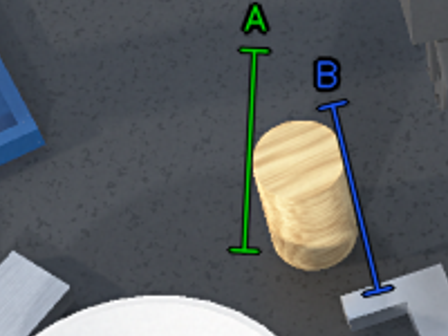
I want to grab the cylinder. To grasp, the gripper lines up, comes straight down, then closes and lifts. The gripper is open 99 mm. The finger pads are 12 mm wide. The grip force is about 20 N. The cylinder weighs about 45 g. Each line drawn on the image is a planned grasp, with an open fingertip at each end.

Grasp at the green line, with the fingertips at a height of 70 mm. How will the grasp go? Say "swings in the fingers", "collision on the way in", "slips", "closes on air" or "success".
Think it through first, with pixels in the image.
Open fingertips: (254, 50) and (244, 250)
Way in: clear.
Between the pads: nothing. They close 8 mm short of it.
Answer: closes on air
